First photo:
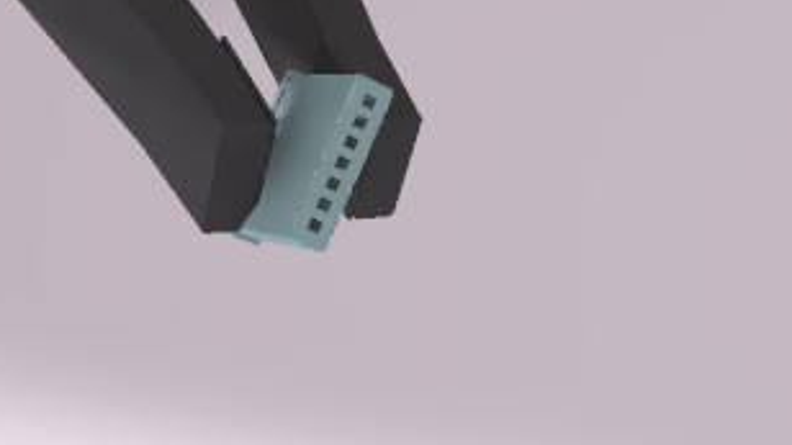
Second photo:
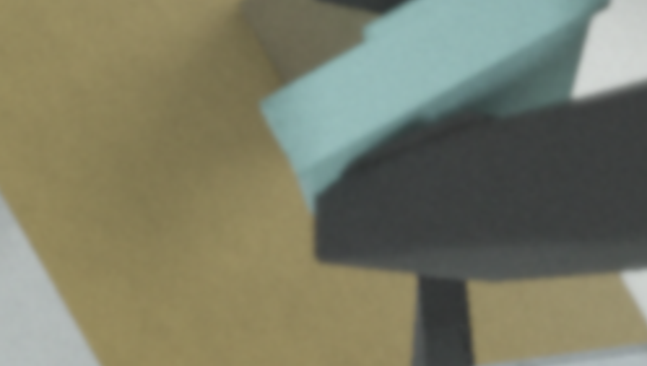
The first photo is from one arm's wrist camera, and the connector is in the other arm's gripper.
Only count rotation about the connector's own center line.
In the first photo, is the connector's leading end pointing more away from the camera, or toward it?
Toward
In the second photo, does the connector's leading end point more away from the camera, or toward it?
Away
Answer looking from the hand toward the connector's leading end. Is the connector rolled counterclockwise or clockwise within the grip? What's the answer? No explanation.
Counterclockwise
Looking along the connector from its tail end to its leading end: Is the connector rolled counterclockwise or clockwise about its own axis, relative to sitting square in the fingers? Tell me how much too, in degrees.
28° counterclockwise
